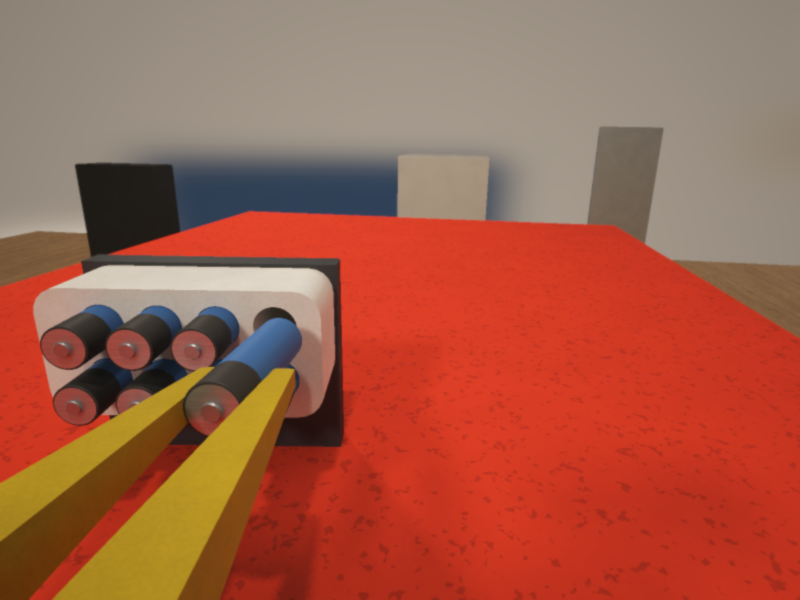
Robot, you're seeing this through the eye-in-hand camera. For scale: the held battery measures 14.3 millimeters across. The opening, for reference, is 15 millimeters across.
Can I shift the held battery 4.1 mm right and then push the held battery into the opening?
No. That move goes the wrong way. Swing the held battery's rear end 4° right and 3° down in the image, pivoting on its tip. Move the held battery 4.1 mm left. Then slide it straight in.
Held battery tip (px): (280,338)
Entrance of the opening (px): (274,327)
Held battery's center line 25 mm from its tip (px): (252,368)
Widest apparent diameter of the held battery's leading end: 44 px
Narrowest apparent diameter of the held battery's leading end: 40 px
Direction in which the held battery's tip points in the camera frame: [0.06, -0.24, 0.97]
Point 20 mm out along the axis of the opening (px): (258,351)

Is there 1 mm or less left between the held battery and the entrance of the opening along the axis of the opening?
No
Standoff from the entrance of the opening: 8.9 mm
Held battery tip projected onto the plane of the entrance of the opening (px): (287,328)
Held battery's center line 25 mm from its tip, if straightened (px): (259,373)
